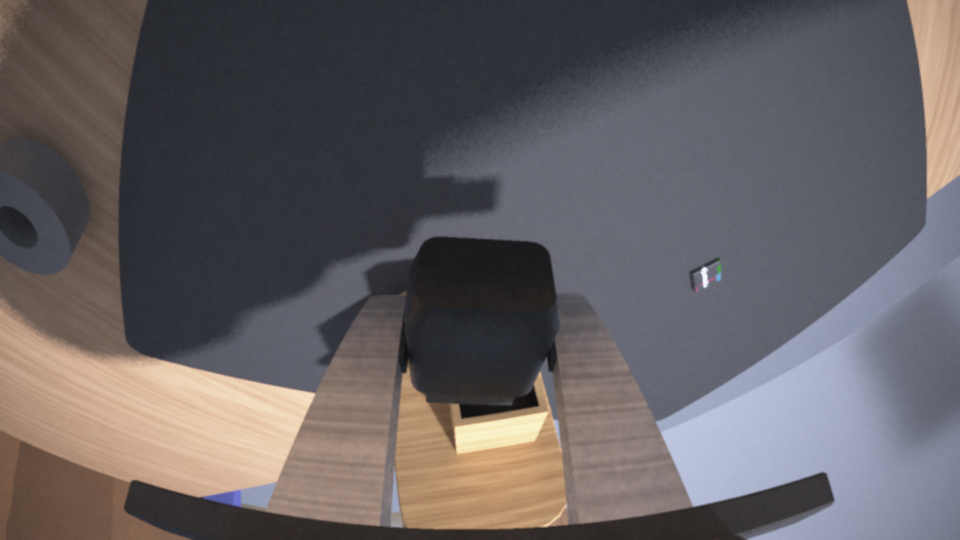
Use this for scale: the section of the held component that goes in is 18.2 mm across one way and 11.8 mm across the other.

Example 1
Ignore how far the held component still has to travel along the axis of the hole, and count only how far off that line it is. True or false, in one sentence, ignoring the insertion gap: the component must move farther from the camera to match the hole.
True, it must move farther from the camera.

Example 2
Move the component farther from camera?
Yes

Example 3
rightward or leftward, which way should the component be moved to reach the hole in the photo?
rightward

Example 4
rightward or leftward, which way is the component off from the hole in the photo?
leftward

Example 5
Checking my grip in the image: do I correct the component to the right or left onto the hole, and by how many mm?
Right, 6.3 mm

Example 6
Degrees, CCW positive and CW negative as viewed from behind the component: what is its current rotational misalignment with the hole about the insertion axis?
-9°

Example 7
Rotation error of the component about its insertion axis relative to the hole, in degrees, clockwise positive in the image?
+9

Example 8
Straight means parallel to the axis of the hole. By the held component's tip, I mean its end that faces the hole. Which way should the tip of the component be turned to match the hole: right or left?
Right

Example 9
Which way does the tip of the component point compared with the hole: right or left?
Left
